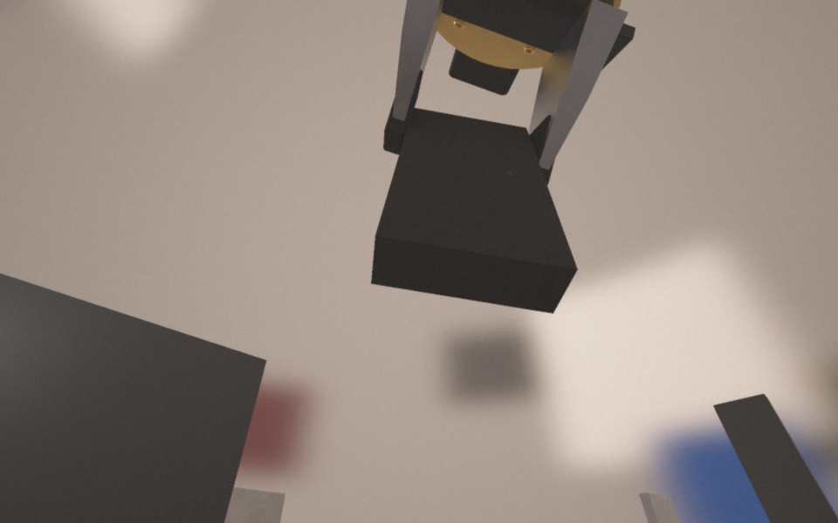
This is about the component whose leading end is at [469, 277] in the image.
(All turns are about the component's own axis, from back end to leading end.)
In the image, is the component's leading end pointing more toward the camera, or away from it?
toward

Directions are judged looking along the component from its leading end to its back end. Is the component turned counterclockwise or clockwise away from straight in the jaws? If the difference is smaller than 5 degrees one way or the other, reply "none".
counterclockwise

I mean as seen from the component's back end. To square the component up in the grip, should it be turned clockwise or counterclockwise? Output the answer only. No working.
counterclockwise

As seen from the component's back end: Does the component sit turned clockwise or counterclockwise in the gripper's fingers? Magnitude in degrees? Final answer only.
8 degrees clockwise
